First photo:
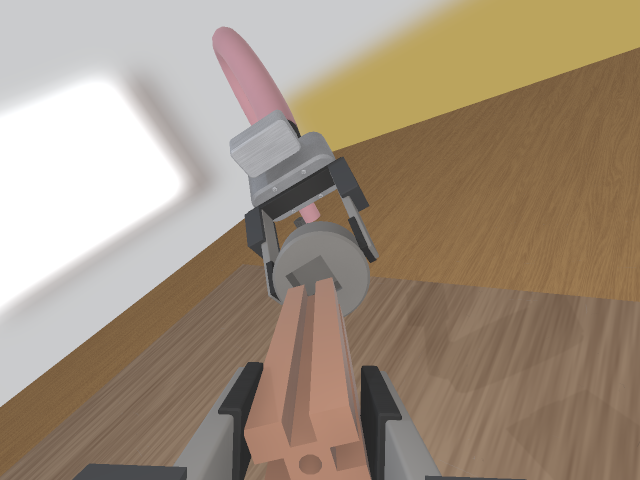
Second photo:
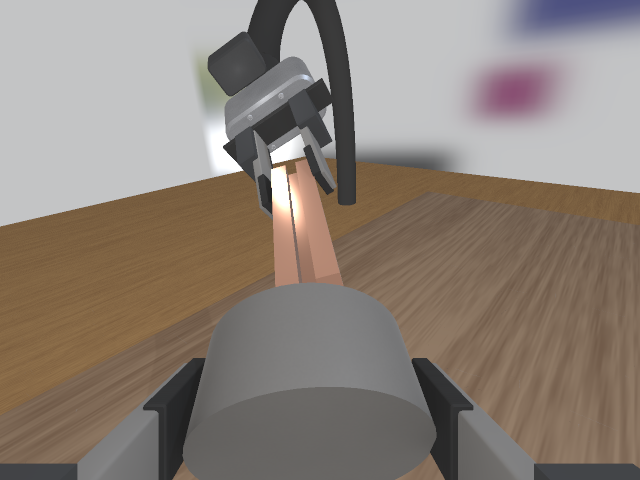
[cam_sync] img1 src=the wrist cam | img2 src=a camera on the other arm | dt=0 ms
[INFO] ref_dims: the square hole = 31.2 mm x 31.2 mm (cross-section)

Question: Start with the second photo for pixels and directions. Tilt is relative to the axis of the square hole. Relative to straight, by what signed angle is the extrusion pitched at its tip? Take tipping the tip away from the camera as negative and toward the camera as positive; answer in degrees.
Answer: -5°
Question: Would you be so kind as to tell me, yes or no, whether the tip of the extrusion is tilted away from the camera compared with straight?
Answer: Yes
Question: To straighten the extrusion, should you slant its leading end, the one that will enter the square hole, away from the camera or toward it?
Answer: toward
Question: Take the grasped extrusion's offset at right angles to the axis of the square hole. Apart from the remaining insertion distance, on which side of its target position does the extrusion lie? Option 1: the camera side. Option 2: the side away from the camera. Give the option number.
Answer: 2
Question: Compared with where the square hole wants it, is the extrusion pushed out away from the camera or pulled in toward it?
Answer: Pushed out
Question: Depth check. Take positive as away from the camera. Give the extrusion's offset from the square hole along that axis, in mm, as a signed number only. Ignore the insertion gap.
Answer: +4
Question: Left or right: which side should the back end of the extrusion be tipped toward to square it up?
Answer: Right
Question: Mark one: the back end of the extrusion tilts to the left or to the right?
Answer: left
